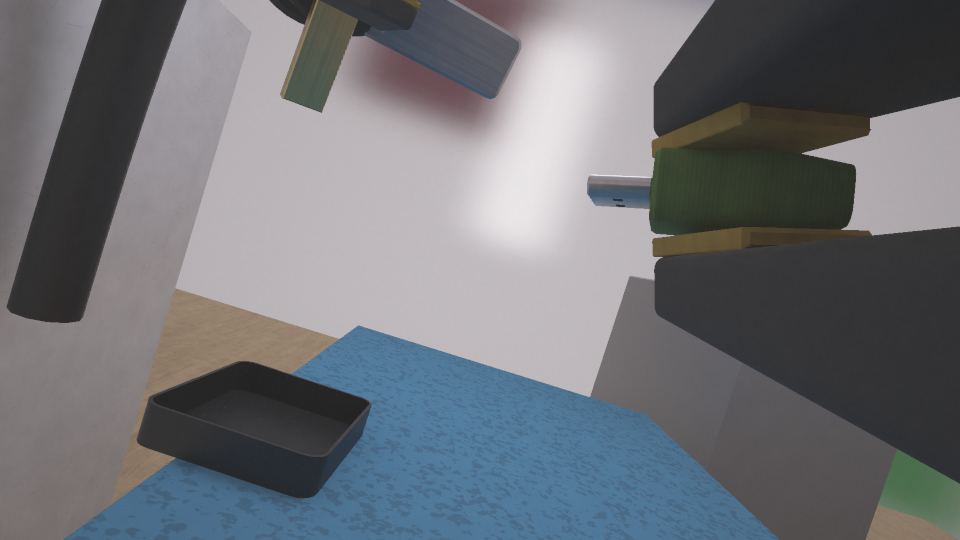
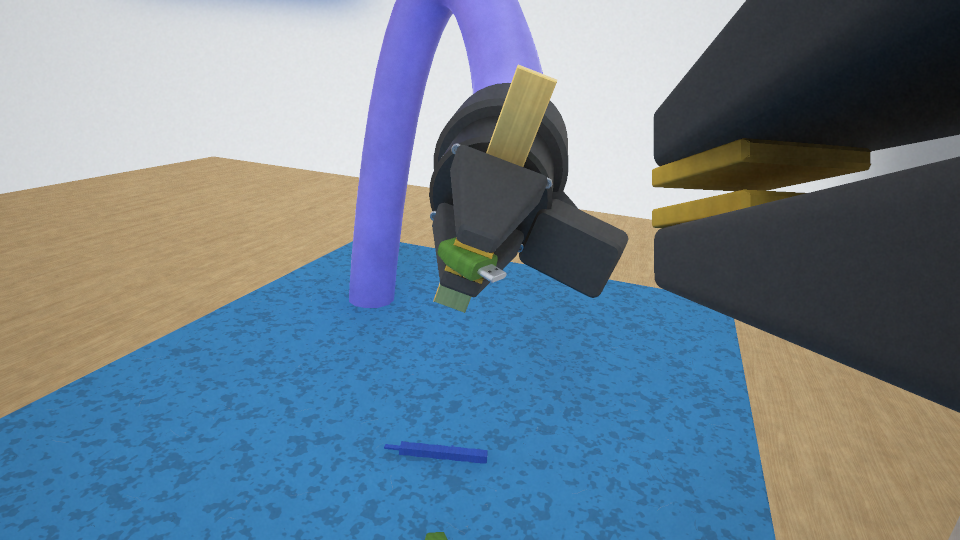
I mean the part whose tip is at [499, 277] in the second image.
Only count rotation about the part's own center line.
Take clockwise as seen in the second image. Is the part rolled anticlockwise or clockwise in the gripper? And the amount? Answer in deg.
Anticlockwise, 3 degrees

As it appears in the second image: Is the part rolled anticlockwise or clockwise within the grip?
Anticlockwise
